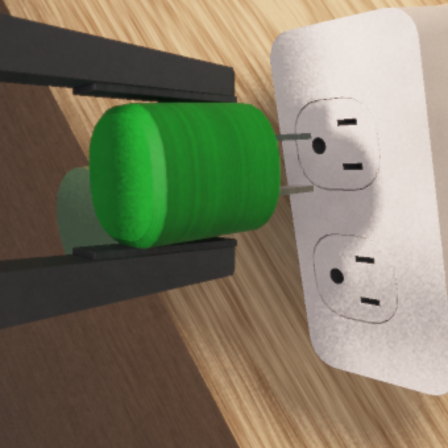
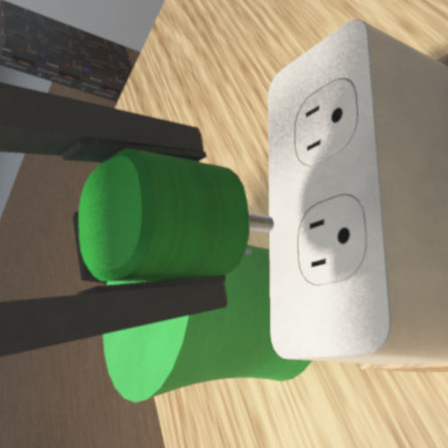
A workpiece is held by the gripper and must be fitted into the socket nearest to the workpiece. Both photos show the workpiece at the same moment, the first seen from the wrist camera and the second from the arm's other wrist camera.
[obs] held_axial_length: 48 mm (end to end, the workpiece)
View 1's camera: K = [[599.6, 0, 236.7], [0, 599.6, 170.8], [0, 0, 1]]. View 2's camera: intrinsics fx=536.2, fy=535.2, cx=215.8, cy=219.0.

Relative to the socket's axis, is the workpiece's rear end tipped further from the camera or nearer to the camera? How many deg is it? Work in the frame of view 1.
further, 5°

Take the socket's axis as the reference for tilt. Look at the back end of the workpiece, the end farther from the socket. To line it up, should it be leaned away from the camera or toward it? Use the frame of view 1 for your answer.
Toward it

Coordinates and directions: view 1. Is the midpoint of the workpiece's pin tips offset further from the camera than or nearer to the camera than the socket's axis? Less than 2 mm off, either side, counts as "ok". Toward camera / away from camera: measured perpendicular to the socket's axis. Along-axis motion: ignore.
nearer

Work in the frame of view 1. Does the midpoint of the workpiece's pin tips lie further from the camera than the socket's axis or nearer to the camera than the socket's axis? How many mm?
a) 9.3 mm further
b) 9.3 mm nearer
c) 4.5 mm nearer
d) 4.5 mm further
c

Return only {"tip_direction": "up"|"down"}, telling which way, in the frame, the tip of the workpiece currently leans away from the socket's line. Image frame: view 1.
{"tip_direction": "down"}

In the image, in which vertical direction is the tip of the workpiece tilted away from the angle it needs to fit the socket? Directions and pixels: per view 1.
Down
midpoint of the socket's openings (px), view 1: [335, 145]
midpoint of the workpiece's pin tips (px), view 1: [290, 162]
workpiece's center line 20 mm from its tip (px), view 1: [227, 167]
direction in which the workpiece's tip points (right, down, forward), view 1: [0.79, -0.07, 0.60]
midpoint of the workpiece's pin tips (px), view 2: [254, 228]
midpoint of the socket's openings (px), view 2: [329, 239]
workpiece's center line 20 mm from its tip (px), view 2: [200, 223]
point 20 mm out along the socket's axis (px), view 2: [279, 228]
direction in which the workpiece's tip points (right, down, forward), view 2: [0.76, 0.08, 0.65]
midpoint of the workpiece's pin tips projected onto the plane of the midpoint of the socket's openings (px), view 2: [318, 242]
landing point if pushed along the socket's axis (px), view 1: [348, 144]

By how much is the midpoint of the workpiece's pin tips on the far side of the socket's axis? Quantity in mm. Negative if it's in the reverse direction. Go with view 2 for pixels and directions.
4.3
